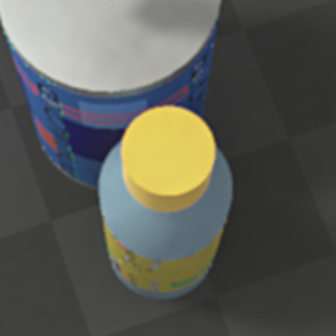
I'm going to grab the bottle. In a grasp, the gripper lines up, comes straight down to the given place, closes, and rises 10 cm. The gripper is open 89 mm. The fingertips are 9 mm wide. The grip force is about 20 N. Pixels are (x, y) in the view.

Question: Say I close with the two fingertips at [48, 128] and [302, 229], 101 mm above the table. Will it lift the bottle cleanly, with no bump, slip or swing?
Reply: Yes
